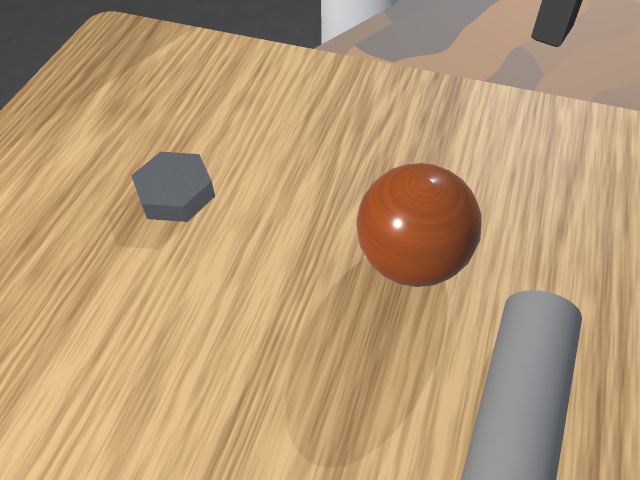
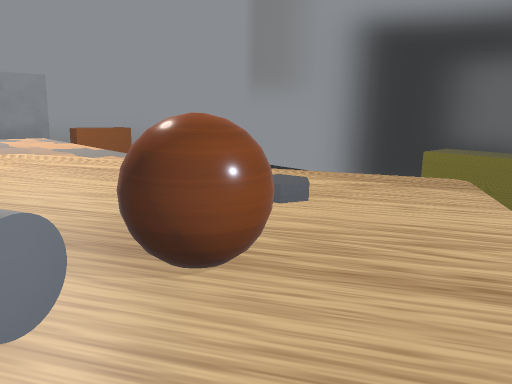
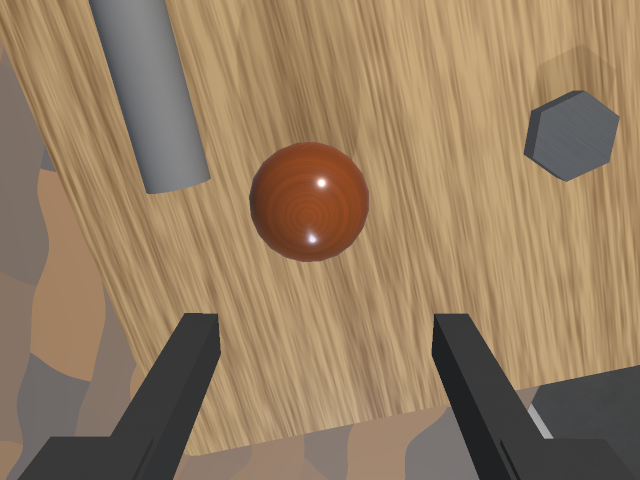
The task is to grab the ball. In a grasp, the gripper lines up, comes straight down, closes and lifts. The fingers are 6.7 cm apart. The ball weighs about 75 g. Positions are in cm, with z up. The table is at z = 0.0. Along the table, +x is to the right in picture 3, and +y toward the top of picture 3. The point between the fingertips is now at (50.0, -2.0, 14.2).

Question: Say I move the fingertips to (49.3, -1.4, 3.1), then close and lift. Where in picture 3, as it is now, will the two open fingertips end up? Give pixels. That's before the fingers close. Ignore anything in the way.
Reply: (248, 220) and (375, 220)

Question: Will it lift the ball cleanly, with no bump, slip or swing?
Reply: Yes

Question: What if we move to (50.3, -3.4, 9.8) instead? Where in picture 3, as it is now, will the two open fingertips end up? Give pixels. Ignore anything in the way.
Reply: (250, 308) and (414, 309)

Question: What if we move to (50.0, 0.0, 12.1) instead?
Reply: (229, 249) and (423, 249)

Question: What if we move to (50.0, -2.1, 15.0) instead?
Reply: (215, 345) and (436, 345)

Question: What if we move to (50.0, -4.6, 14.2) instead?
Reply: (225, 399) and (426, 400)
